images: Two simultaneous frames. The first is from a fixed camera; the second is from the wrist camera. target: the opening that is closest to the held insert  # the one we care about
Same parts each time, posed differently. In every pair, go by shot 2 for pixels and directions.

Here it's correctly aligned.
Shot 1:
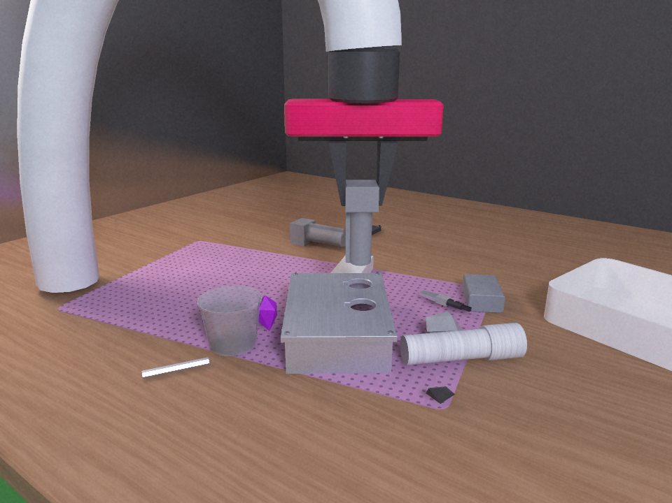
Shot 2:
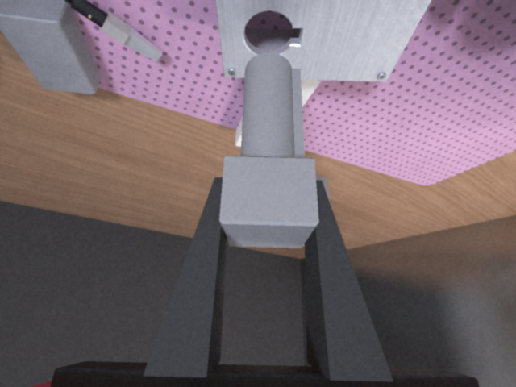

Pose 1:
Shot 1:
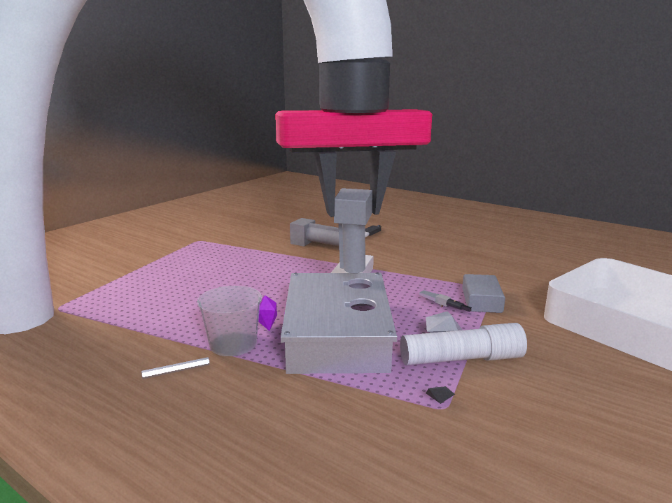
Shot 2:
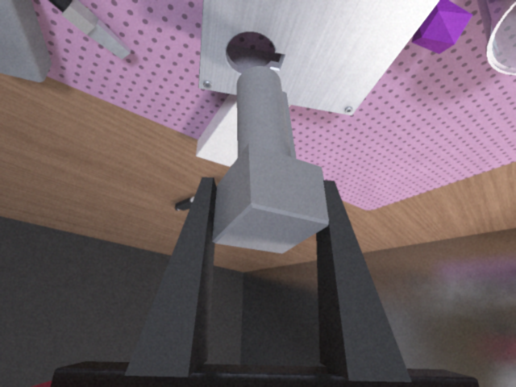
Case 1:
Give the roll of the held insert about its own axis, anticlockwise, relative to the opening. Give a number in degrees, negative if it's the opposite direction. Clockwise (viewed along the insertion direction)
-16
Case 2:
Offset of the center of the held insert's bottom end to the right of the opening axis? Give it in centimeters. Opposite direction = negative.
0.47
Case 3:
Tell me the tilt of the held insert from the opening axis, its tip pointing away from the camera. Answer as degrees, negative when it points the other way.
6
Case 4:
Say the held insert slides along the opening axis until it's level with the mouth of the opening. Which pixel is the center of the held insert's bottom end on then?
(259, 64)
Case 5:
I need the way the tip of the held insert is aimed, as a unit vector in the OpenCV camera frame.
[-0.05, -0.85, 0.52]

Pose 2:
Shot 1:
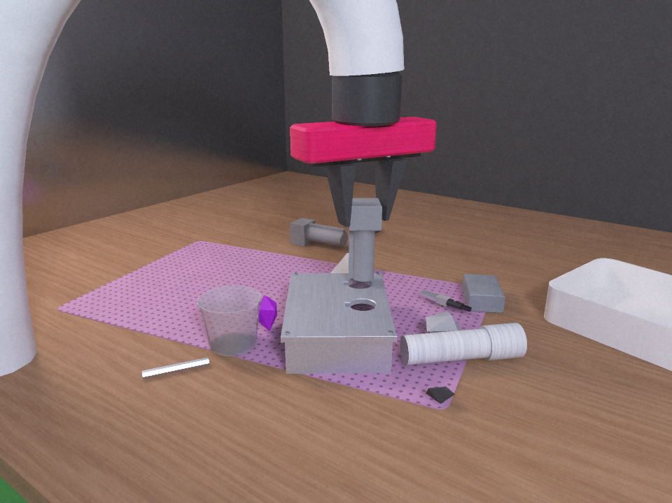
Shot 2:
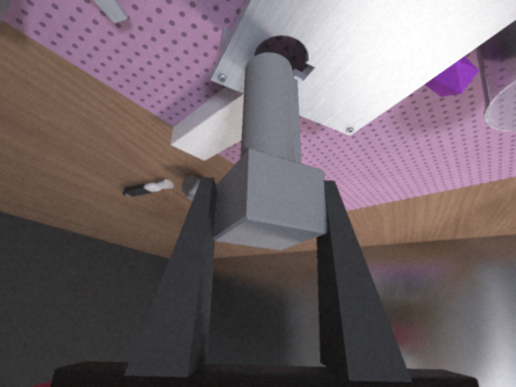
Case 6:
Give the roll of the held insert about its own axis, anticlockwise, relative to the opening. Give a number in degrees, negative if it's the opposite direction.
1
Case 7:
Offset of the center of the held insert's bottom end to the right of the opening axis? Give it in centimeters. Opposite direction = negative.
-0.60
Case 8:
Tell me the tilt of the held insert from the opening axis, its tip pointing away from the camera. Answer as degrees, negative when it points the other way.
0
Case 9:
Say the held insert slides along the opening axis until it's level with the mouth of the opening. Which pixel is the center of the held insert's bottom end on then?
(268, 65)
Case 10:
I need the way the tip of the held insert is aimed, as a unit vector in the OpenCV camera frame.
[0.02, -0.91, 0.40]

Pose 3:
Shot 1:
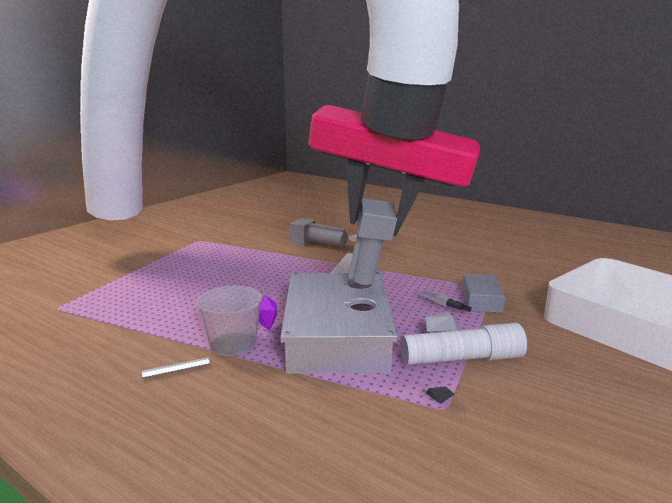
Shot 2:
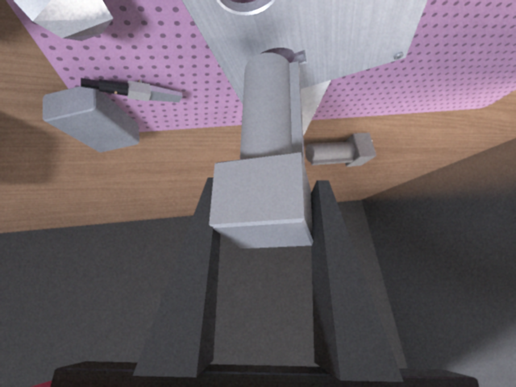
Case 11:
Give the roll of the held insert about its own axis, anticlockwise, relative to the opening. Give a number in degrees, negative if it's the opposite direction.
1
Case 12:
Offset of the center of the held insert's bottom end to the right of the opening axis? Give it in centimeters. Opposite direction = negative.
-0.34
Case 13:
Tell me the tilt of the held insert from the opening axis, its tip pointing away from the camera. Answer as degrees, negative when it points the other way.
12
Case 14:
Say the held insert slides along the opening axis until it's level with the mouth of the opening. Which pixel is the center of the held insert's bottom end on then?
(264, 53)
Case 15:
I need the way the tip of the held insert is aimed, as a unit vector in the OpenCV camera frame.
[0.02, -0.91, 0.40]

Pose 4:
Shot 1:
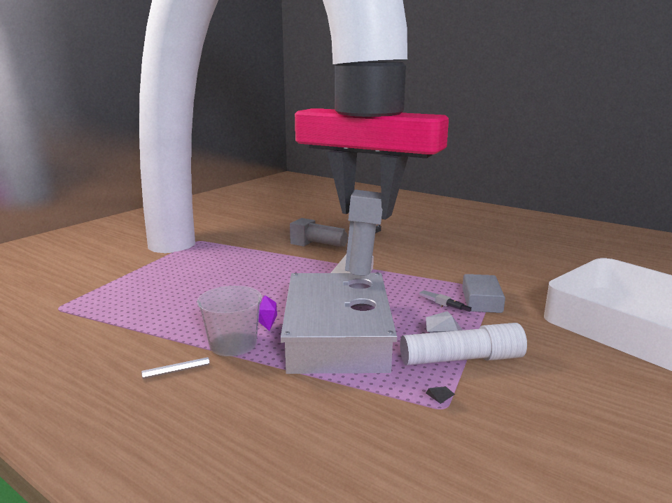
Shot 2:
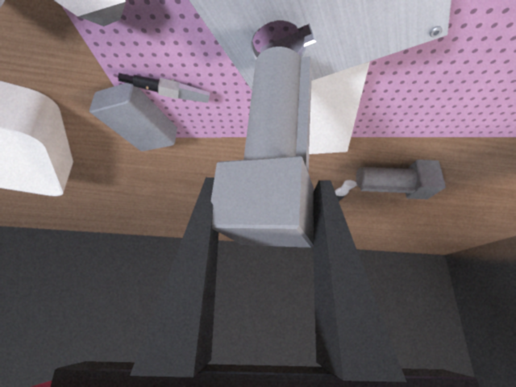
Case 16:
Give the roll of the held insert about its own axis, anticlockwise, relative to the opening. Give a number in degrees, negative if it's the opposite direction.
-8
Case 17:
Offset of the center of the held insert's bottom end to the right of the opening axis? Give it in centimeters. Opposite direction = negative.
0.03
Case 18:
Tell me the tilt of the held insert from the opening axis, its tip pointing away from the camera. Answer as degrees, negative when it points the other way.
-3
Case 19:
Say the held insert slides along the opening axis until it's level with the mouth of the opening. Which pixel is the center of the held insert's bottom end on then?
(279, 45)
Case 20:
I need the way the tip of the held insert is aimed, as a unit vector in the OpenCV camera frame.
[0.09, -0.94, 0.34]
